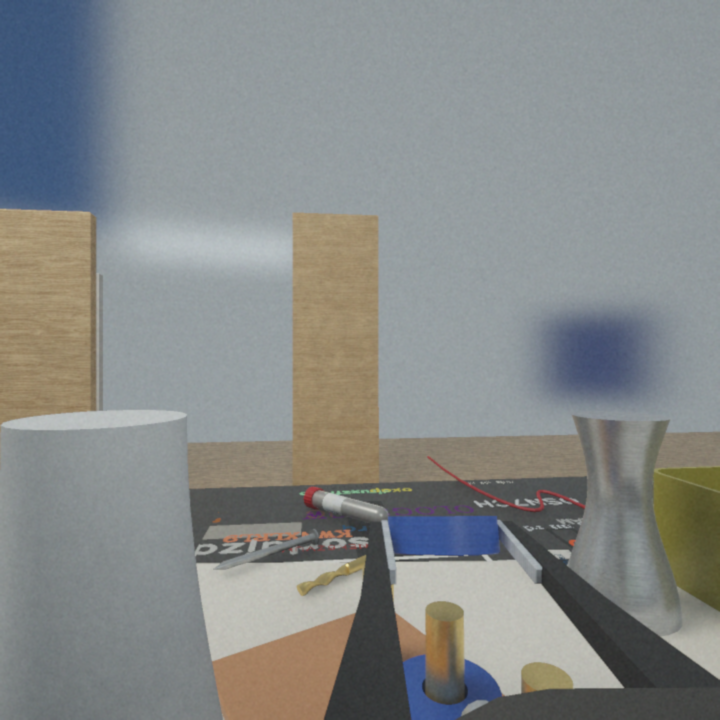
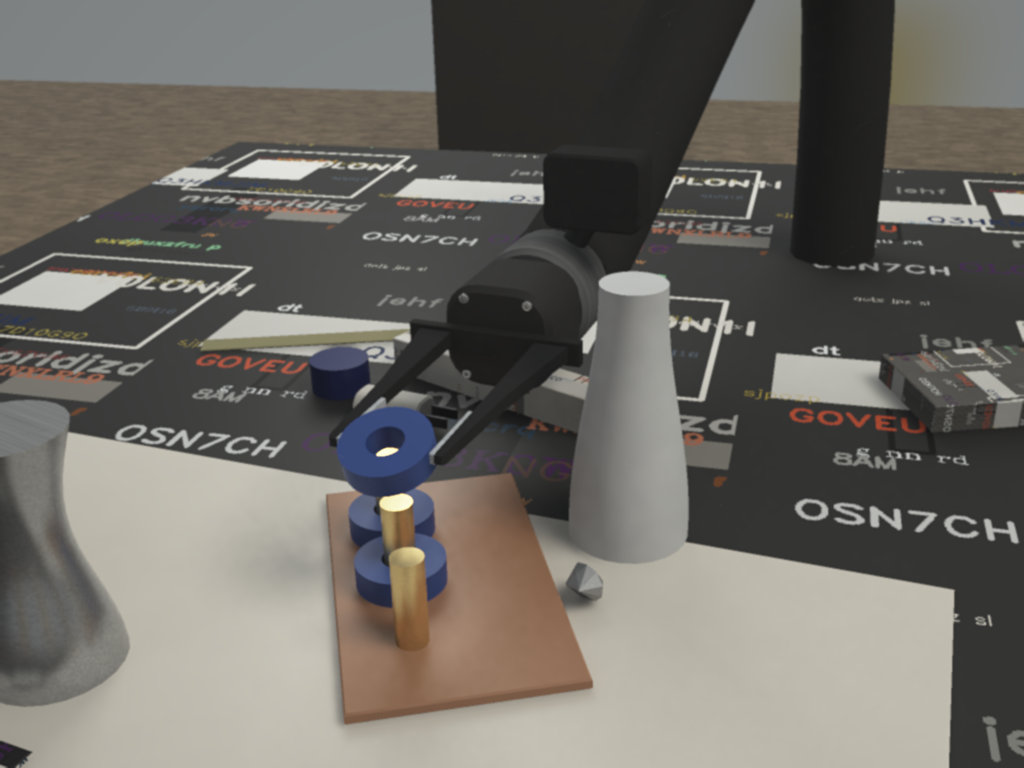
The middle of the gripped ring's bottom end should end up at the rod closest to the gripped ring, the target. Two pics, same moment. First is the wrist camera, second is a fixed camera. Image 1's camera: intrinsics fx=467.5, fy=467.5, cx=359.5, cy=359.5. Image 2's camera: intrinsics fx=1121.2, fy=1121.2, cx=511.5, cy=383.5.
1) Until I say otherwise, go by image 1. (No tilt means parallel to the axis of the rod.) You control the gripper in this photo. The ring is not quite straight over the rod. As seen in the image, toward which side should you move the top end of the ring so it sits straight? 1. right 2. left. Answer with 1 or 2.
1

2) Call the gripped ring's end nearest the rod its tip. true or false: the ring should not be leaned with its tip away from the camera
false

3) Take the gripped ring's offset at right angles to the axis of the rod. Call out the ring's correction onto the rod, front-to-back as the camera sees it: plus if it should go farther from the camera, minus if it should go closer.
-1.6 mm

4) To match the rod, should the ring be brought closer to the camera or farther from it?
Closer
